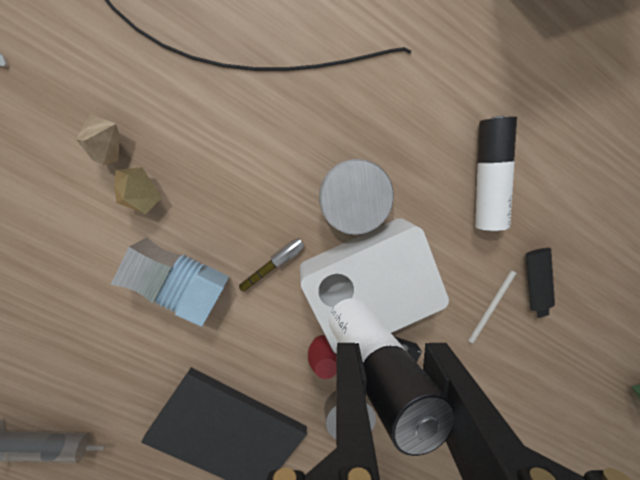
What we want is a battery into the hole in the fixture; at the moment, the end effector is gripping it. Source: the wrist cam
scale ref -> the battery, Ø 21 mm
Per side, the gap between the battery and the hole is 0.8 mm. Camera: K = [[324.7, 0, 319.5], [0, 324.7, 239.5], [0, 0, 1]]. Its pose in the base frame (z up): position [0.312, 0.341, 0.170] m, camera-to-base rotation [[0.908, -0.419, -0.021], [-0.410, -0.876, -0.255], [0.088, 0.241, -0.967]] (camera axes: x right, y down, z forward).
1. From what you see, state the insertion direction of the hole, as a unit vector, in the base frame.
[0.00, 0.00, -1.00]

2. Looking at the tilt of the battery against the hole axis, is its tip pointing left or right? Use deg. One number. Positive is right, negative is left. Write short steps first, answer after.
Tip at (348, 318)
50 mm back along its center line: (394, 382)
If it were straight, that would be at (374, 386)
The difference has a component of 20.4 px right
At about 2.88 px/mm, that's 20.4 / 2.88 = 7.1 mm
Its rear end leans asin(7.1 / 50) = 8° that way, so its tip points left
So: -8

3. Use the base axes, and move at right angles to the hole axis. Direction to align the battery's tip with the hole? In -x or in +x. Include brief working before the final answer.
Move right ≈ -1.5 mm, along [1.00, -0.09, 0.00]
Move away from the camera ≈ 2.6 mm, along [-0.09, -1.00, 0.00]
x: -1.5 × 1.0 + 2.6 × -0.09 = -1.7 mm
So: -x

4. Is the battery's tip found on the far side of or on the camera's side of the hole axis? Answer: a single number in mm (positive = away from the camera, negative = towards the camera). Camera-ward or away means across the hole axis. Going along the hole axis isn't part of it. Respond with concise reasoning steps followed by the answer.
Tip at (348, 318), hole at (336, 290)
Gap along the axis ≈ 41.5 mm
Pushed straight in, it lands at (337, 286)
Its miss has a component of 3.9 px towards the camera
Scale that way ≈ 1.5 px/mm
Offset = 3.9 / 1.5 = 2.6 mm
So: -2.6

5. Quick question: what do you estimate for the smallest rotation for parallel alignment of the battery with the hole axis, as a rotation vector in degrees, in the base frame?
[-3, -8, 0]

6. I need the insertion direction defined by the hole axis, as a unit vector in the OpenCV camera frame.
[-0.09, -0.24, 0.97]

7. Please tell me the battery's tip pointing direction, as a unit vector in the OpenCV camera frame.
[-0.23, -0.22, 0.95]

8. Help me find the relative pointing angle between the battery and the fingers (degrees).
13

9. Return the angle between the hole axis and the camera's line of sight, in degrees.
24
